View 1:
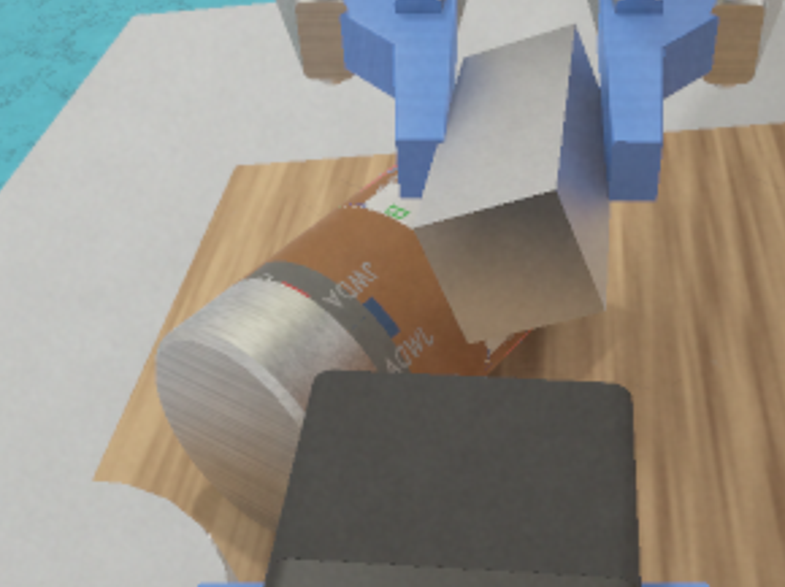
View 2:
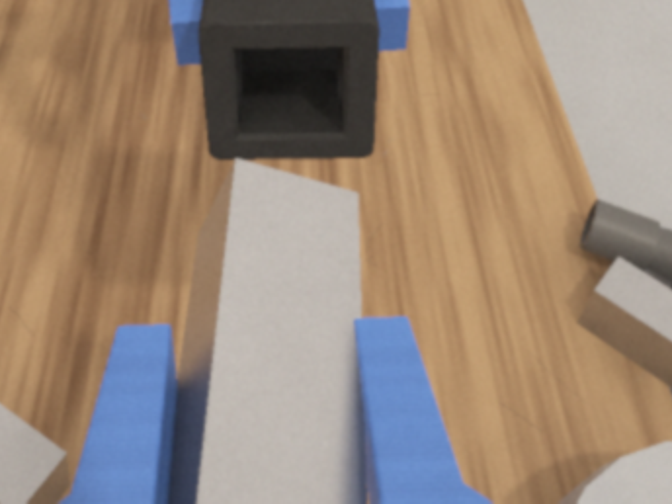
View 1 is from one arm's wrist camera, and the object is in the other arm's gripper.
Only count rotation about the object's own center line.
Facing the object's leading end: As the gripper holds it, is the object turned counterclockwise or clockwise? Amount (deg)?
21.0° counterclockwise
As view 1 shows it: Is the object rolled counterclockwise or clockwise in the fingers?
counterclockwise
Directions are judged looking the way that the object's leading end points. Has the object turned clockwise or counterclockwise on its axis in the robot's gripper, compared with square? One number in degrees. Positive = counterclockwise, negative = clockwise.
-21.0
